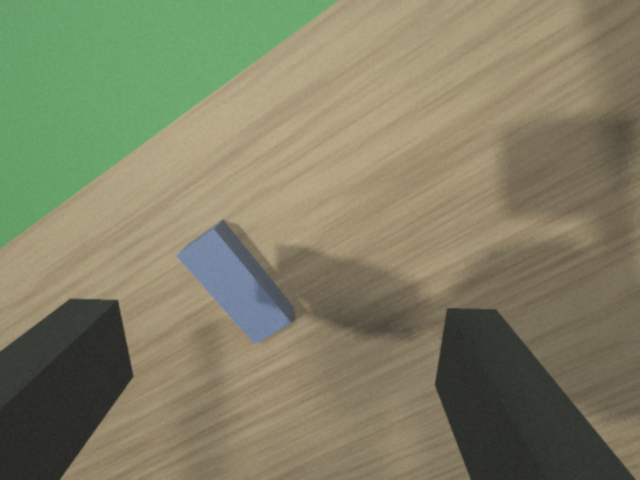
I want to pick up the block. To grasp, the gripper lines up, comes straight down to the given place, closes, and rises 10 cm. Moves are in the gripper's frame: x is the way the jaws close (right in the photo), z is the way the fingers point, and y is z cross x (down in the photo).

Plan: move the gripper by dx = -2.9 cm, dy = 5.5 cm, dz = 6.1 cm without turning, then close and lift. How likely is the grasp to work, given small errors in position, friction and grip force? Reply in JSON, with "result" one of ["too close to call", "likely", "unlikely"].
{"result": "unlikely"}

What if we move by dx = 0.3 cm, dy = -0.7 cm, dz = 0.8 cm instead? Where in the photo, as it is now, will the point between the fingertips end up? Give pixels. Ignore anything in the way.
(298, 302)
